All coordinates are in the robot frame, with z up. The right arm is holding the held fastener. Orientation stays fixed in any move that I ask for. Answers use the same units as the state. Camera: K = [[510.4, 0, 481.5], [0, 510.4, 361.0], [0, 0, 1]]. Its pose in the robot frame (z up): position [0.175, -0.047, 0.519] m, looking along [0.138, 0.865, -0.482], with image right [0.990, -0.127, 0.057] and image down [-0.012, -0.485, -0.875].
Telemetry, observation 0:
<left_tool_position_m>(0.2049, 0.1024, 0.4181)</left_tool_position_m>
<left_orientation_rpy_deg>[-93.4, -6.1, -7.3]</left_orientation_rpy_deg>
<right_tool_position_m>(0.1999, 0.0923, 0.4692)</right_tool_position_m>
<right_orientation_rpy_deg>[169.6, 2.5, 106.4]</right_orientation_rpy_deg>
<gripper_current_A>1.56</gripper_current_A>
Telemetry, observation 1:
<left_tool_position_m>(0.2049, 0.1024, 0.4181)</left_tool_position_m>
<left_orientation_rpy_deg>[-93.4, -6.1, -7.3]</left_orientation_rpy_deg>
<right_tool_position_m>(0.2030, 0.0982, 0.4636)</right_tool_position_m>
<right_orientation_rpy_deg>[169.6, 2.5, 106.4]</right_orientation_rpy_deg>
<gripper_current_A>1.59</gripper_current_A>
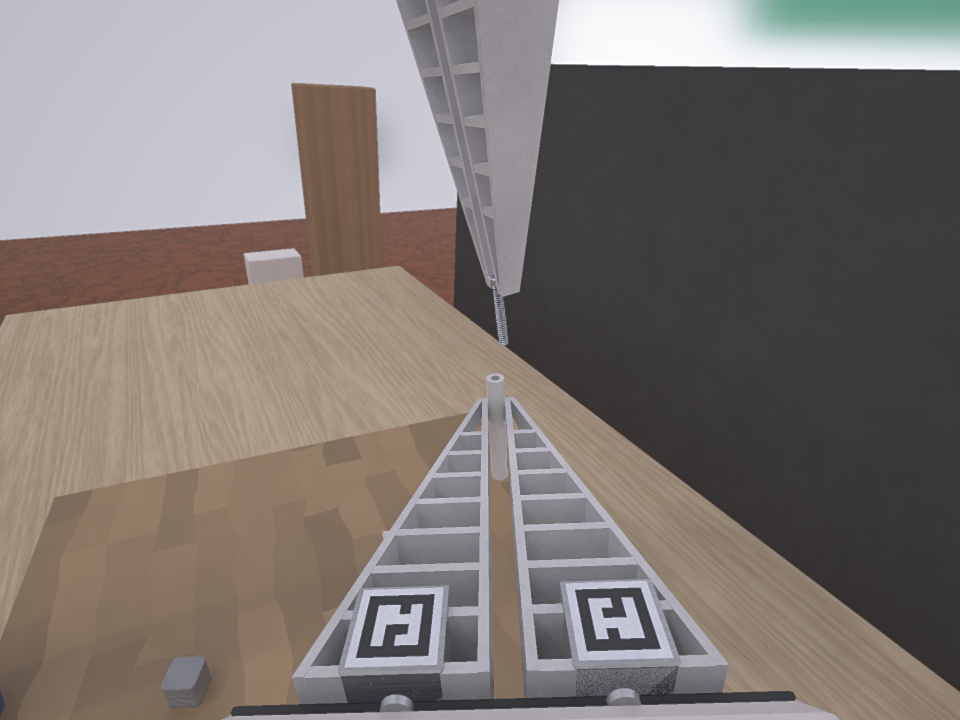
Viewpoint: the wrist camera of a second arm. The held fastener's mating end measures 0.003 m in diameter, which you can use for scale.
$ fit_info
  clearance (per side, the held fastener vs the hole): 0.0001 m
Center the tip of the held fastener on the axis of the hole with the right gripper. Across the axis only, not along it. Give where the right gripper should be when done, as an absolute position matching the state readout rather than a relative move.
(0.1995, 0.0971, 0.4632)

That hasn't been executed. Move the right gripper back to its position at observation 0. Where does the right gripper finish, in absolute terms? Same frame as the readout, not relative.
(0.1999, 0.0923, 0.4692)
